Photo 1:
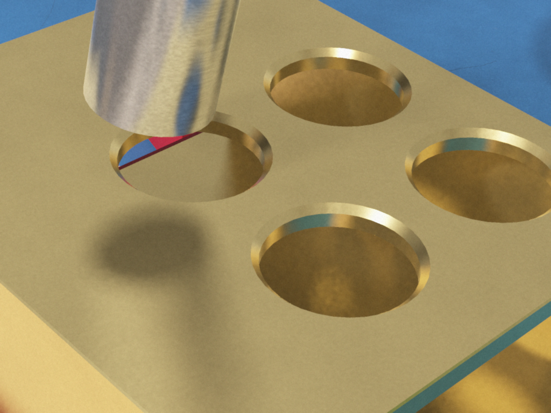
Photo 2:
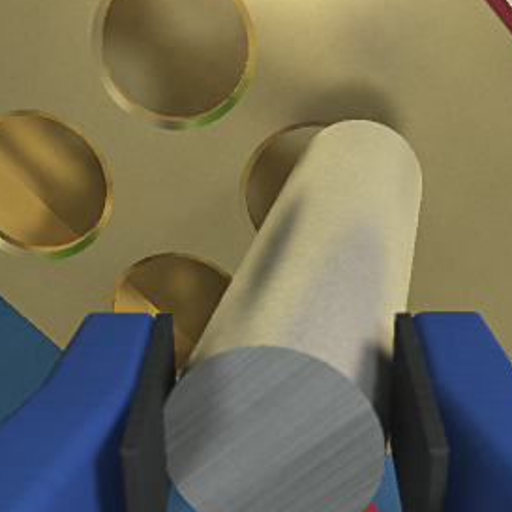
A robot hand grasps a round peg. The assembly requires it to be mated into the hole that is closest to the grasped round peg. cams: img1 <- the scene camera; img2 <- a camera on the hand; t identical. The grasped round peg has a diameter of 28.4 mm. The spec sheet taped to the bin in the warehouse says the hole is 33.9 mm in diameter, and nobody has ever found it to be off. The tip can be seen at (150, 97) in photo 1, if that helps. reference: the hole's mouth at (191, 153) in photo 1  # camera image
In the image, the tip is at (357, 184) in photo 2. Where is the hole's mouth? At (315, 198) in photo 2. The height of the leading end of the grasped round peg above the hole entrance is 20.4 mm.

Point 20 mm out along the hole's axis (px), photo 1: (193, 78)
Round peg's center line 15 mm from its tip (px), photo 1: (161, 37)
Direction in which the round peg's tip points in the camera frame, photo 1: [-0.22, 0.78, 0.59]
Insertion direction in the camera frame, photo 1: [-0.06, 0.79, 0.60]
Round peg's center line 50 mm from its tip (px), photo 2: (331, 263)
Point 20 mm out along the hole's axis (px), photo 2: (317, 224)
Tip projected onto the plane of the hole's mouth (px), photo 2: (352, 159)
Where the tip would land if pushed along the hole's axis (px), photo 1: (150, 175)
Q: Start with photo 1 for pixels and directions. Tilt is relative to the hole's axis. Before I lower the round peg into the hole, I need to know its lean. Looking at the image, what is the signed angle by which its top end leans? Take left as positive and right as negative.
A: -9°
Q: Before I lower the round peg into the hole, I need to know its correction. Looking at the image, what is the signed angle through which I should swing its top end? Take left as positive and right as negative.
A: 9°
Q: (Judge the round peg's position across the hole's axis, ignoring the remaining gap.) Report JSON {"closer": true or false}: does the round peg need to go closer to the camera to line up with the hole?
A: {"closer": false}
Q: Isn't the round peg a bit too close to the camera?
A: Yes
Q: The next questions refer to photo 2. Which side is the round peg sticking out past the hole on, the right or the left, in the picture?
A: right
